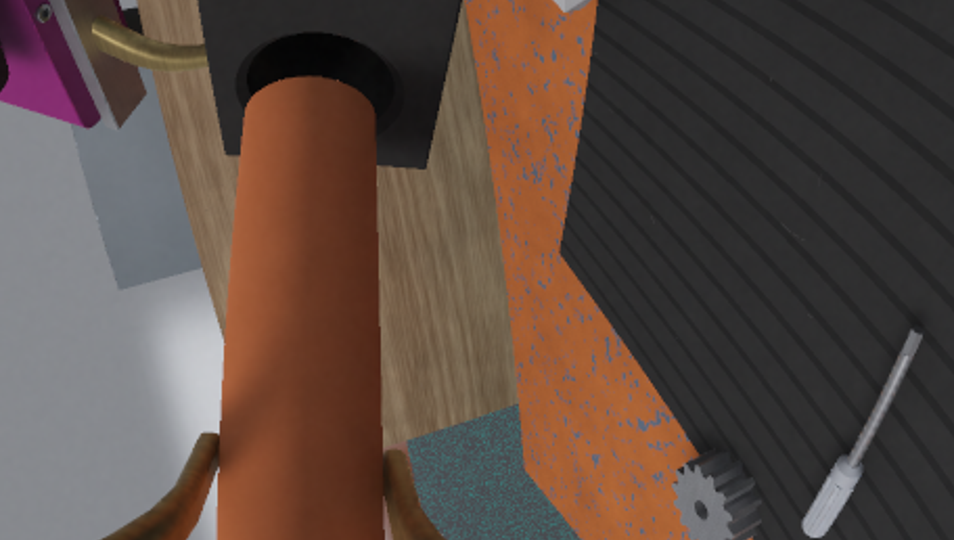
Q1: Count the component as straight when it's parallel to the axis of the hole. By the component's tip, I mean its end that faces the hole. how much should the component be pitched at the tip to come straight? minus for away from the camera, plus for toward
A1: -3°
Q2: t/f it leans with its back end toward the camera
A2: false
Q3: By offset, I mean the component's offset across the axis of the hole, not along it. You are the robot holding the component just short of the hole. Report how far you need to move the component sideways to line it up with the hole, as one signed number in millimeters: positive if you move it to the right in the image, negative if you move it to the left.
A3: +1 mm
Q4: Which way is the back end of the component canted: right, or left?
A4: It's canted right.
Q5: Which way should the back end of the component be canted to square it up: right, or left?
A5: It should be canted left.
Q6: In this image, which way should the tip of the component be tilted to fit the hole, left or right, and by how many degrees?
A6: Right, 4 degrees
